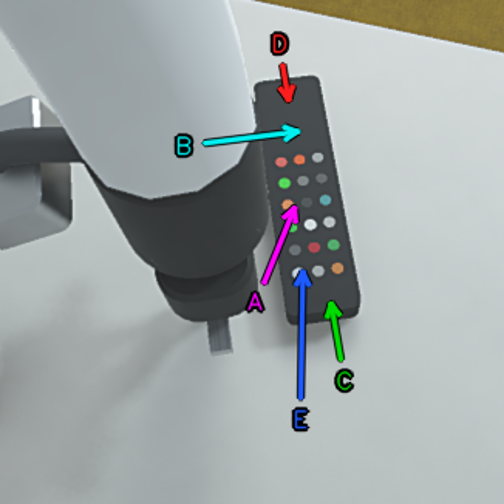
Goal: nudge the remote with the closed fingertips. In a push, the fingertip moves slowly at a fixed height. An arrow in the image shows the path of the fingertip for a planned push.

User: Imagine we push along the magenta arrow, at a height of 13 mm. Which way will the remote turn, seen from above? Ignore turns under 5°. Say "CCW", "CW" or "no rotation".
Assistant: CCW
